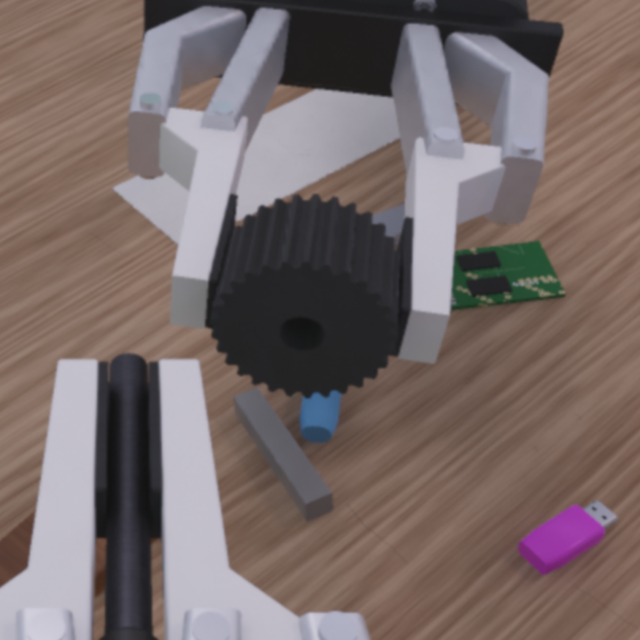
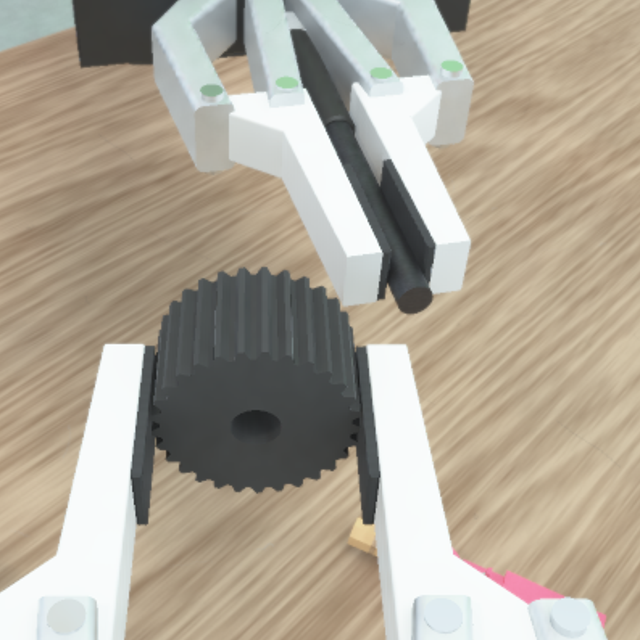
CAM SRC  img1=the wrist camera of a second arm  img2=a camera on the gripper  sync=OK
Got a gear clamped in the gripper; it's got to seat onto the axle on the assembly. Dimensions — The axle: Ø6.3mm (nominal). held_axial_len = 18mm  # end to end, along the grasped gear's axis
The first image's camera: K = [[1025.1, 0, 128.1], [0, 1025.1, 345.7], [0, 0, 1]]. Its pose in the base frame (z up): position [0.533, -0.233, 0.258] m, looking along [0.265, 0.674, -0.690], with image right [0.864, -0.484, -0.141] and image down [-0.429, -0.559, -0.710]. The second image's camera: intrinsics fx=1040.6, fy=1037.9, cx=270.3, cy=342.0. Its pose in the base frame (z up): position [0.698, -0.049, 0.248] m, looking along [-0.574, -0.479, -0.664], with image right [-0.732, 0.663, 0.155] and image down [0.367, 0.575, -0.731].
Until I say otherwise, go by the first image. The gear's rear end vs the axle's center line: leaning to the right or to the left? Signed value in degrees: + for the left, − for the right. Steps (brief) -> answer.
Leading end at [301, 334]
10 mm back along its center line: [307, 295]
If it were straight, that would be at [294, 295]
The difference has a component of 12.4 px to the right
At about 5.81 px/mm, that's 12.4 / 5.81 = 2.1 mm
Its rear end leans asin(2.1 / 10) = 12° that way, so its leading end points to the left
So: -12
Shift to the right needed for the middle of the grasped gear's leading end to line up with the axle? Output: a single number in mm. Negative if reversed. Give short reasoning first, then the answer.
Leading end at [301, 334], axle at [128, 366]
Gap along the axis ≈ 6.0 mm
Pushed straight on, it lands at [306, 358]
Its miss has a component of 177.8 px to the right
Scale that way ≈ 6.14 px/mm
Offset = 177.8 / 6.14 = 29.0 mm
So: -29.0
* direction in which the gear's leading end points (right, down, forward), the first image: [-0.21, 0.69, -0.70]
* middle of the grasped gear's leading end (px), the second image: [256, 341]
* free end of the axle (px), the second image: [415, 300]
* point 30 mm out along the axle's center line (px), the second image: [478, 434]
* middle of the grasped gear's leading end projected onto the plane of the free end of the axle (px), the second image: [248, 316]
